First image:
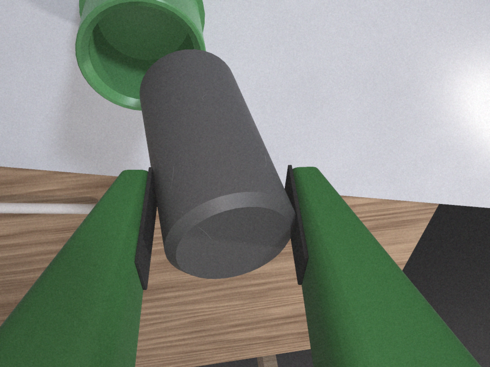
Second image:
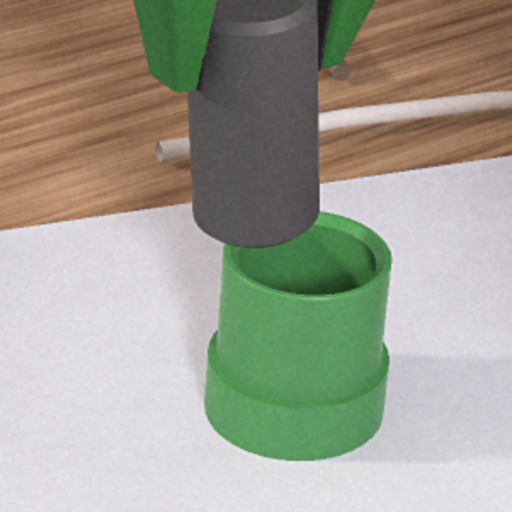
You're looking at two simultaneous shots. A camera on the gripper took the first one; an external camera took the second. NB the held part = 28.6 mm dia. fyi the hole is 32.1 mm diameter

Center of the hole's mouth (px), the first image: (143, 60)
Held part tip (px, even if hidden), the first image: (187, 89)
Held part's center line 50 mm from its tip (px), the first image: (225, 216)
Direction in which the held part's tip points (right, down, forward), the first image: [-0.26, -0.71, 0.66]
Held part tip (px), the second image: (256, 216)
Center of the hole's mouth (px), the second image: (308, 252)
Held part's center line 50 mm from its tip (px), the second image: (251, 26)
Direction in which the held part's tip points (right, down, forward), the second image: [-0.06, 0.84, 0.53]
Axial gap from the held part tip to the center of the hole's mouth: 12 mm
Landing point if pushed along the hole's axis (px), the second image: (253, 259)
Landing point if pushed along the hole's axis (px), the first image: (185, 69)

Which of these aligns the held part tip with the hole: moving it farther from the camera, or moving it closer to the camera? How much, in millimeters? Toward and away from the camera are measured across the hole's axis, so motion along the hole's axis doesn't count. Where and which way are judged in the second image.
Farther, 5 mm

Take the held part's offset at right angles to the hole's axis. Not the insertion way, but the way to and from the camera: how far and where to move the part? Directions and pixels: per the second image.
5 mm farther from the camera

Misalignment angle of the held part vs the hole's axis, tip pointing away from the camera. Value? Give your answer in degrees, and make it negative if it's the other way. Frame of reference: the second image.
3.9

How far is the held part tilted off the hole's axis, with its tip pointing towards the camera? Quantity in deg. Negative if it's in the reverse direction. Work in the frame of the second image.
-3.9

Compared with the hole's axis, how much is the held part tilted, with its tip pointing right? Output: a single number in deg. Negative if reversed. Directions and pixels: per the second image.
4.8

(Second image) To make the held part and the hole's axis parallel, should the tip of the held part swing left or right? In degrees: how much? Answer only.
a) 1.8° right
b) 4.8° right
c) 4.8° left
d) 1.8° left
c

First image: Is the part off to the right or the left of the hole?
It's off to the right.

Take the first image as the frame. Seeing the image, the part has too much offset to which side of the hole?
The right
